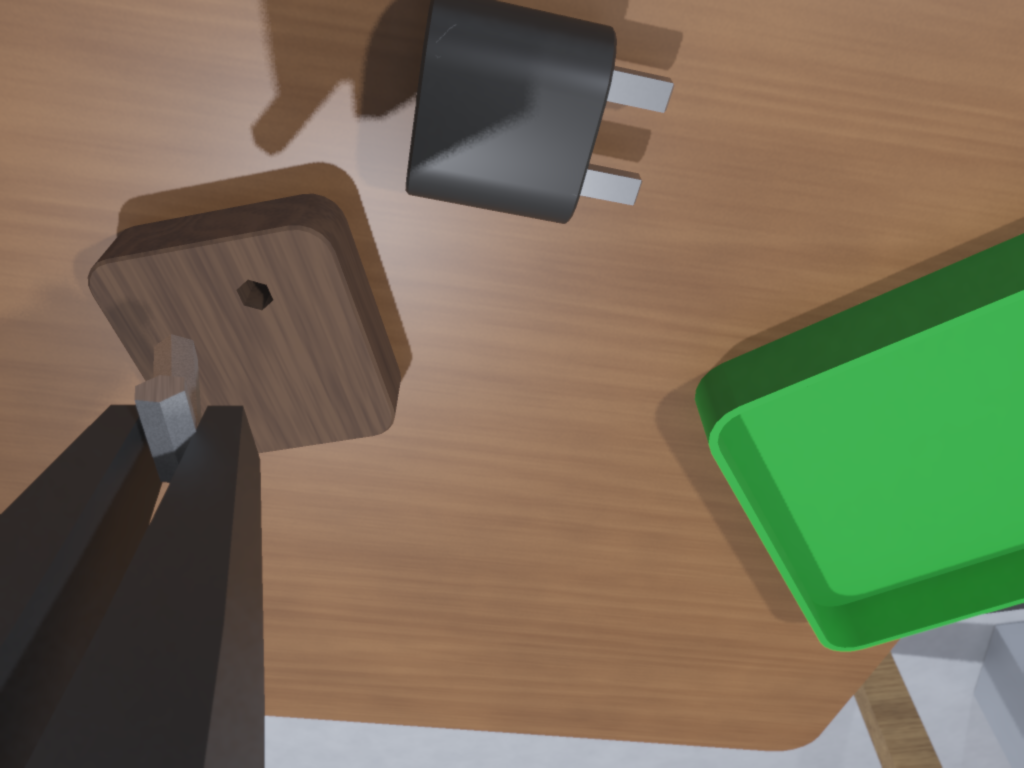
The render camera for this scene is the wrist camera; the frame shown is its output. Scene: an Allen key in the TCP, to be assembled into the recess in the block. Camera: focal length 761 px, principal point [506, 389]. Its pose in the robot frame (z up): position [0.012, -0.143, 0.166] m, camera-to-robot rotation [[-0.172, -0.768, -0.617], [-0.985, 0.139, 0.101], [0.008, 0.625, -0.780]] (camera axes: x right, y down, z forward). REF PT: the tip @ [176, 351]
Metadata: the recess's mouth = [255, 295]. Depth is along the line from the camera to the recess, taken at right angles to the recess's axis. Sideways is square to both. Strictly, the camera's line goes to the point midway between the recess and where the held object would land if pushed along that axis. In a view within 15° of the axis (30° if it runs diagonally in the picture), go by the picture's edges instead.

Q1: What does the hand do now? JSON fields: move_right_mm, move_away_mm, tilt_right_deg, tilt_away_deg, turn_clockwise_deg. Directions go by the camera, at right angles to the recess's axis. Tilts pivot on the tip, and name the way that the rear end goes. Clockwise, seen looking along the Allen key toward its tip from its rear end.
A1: {"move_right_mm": 9.3, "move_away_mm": 2.5, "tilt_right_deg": -13, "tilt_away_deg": 16, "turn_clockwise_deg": -12}
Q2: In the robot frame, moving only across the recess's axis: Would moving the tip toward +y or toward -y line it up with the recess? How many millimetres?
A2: 5 mm -y
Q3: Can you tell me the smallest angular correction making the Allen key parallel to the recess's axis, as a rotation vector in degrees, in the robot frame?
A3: [-21, -2, 0]
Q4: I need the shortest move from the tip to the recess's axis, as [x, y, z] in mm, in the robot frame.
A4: [-8.3, -5.0, 0.0]
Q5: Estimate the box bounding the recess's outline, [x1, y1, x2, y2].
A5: [237, 280, 272, 309]
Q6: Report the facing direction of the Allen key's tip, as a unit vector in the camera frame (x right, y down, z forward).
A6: [-0.35, -0.51, 0.79]
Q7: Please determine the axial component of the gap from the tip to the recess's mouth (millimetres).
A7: 34
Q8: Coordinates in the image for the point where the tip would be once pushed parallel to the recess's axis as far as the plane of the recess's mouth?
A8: [222, 269]
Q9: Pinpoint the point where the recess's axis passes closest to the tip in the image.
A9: [215, 378]
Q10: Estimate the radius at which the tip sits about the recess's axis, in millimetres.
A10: 10
